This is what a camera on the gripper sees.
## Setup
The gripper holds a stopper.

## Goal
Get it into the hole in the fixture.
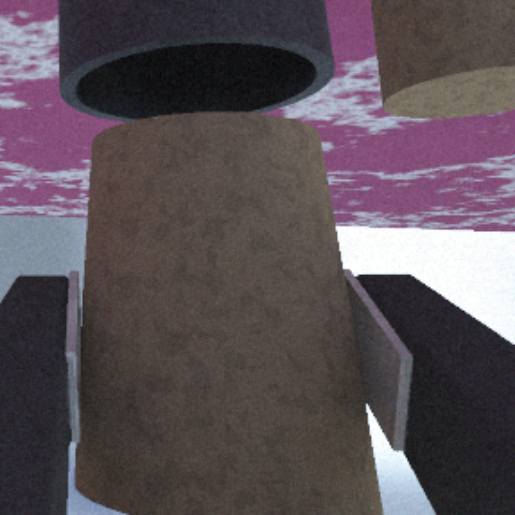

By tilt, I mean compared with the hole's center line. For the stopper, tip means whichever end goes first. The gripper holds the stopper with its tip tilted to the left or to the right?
The tip is tilted to the right.

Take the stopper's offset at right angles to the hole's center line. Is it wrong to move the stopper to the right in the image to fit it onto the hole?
Yes

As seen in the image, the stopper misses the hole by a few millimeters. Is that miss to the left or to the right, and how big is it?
To the right, 0.8 mm

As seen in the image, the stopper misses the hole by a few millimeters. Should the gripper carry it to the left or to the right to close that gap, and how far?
To the left, 0.8 mm
